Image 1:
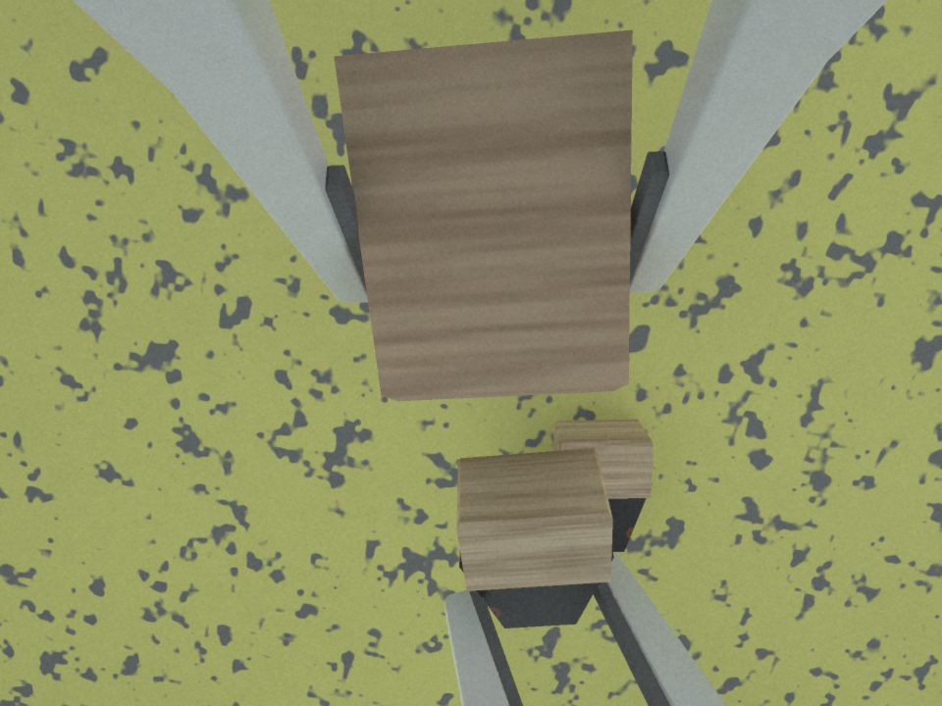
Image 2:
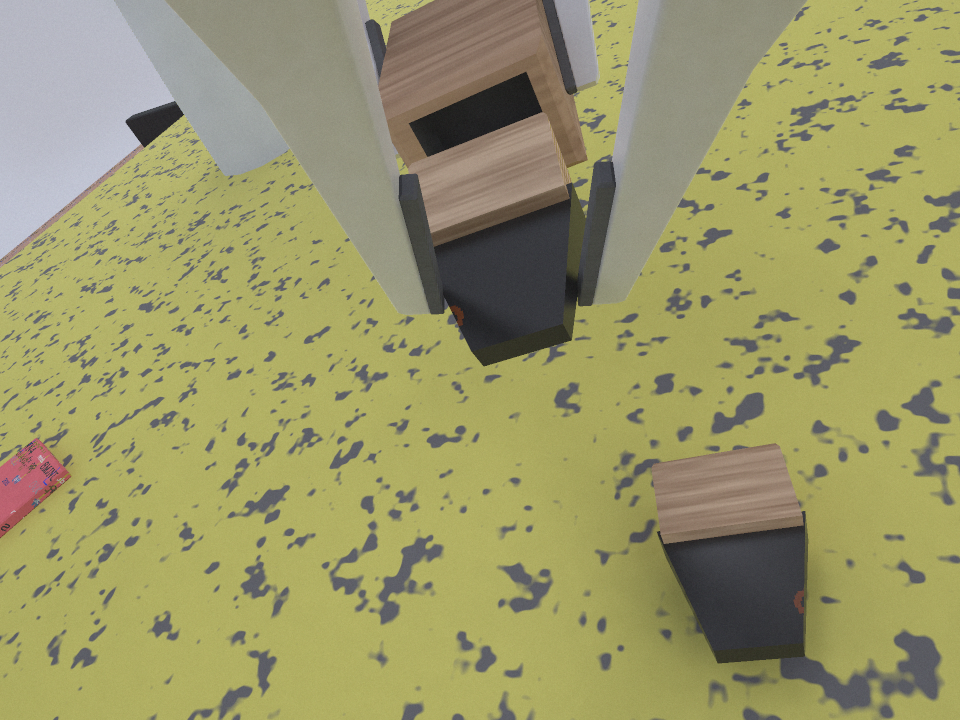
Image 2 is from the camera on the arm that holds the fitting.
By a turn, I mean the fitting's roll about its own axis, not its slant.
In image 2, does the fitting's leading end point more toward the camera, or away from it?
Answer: Away
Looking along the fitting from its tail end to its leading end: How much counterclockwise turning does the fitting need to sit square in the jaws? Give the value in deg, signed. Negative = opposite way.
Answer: -18
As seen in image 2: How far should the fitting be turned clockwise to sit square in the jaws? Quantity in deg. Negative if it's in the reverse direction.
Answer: 18
